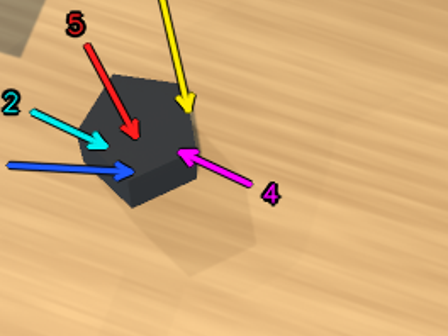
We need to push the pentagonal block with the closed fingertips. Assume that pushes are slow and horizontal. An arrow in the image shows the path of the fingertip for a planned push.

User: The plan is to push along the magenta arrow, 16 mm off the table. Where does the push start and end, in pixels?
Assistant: From (249, 184) to (181, 152)

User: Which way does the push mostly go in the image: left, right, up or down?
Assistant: left

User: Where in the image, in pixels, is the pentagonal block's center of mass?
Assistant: (141, 139)

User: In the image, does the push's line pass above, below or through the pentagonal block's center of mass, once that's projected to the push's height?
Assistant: Through it

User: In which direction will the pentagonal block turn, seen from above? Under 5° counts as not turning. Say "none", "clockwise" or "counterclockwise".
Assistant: none
